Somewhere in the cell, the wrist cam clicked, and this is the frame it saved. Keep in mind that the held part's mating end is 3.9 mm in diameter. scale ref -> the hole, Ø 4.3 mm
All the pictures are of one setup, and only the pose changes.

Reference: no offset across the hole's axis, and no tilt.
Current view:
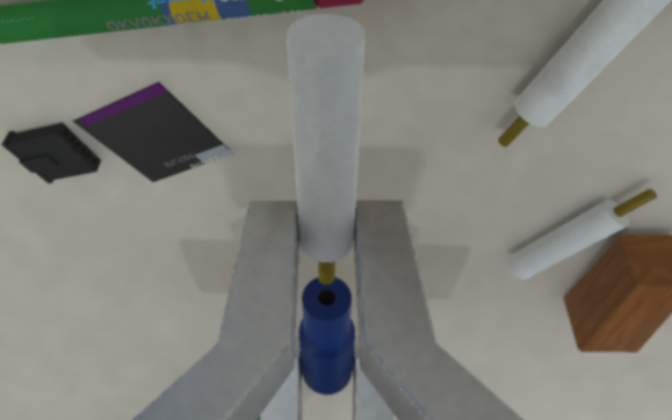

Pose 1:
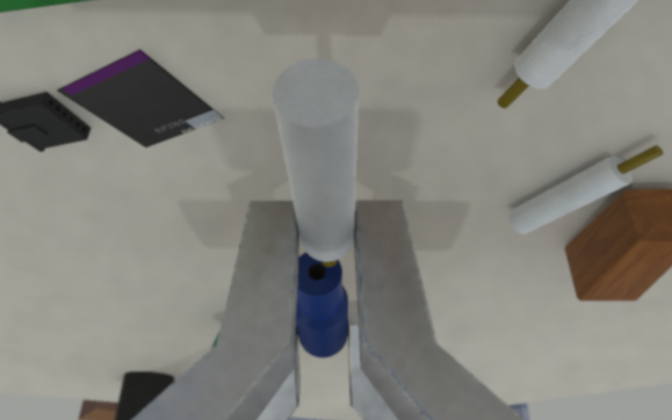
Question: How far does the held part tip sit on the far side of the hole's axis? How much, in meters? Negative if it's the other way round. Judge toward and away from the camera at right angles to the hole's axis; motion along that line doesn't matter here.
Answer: +0.0013
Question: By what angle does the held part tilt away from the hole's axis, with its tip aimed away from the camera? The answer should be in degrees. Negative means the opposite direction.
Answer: +8
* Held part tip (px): [329, 259]
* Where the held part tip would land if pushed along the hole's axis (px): [329, 265]
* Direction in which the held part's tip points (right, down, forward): [0.04, 0.53, 0.85]

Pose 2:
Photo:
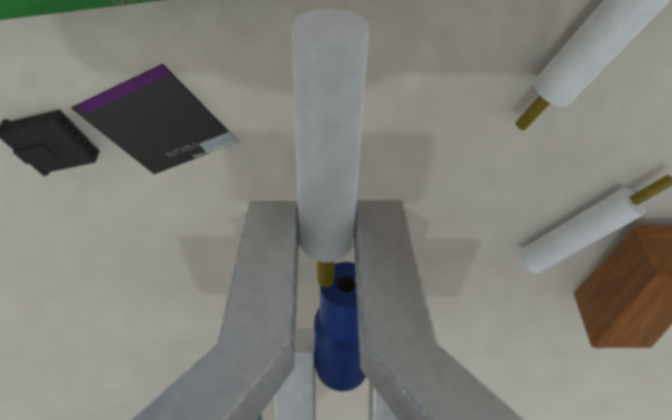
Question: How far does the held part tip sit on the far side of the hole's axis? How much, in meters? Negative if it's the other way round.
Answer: +0.0006
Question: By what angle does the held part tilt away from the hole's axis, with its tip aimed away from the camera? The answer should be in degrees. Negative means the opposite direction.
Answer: -2
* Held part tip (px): [325, 280]
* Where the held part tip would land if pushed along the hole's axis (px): [325, 280]
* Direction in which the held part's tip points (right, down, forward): [-0.01, 0.76, 0.65]
